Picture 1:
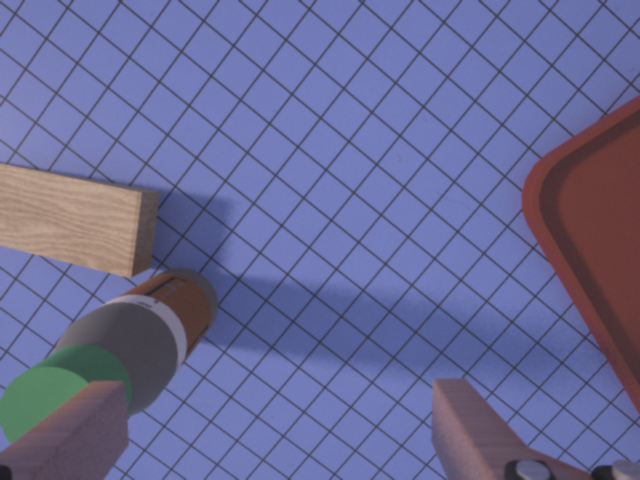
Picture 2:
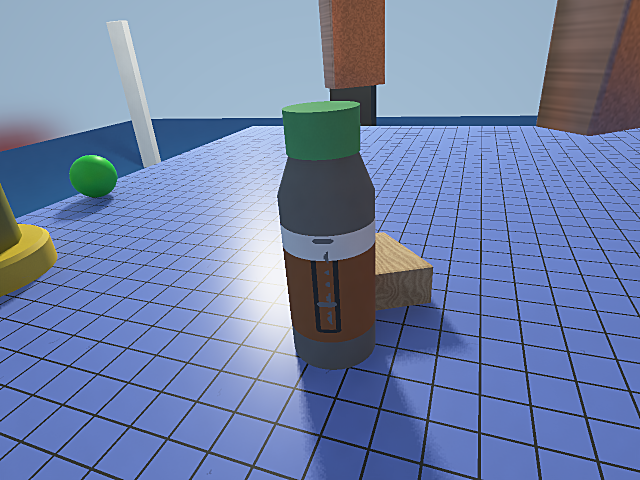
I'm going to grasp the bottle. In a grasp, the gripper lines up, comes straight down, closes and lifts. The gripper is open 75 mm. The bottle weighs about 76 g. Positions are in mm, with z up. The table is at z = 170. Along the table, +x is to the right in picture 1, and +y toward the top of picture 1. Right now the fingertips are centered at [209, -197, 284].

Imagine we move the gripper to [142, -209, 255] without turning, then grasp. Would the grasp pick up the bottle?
Yes.
